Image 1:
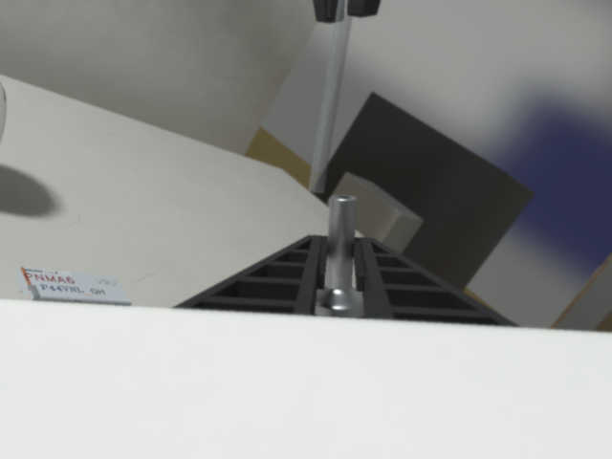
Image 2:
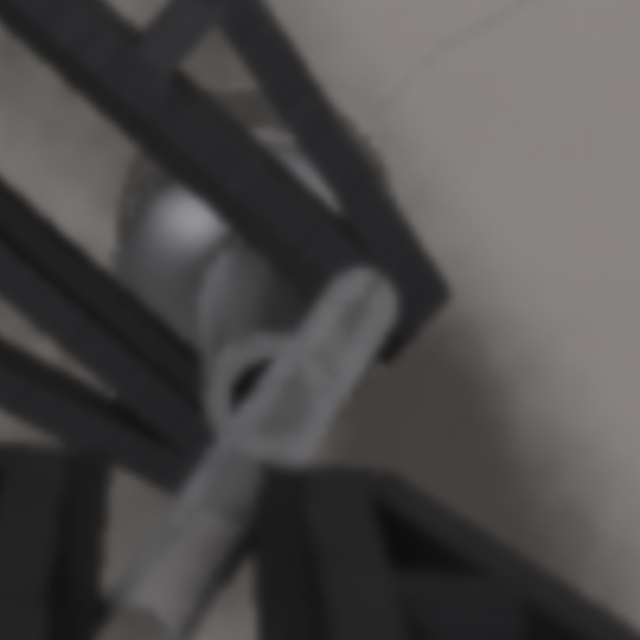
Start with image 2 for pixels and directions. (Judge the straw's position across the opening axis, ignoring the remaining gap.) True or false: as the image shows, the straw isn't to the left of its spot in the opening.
True
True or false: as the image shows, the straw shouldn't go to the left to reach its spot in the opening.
False
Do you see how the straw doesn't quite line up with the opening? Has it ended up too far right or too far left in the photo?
It's ended up too far right.
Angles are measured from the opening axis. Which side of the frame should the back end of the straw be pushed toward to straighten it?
Right
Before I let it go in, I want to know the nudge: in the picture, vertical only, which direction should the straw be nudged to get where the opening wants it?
Down
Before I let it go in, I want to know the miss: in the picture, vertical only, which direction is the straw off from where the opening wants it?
Up
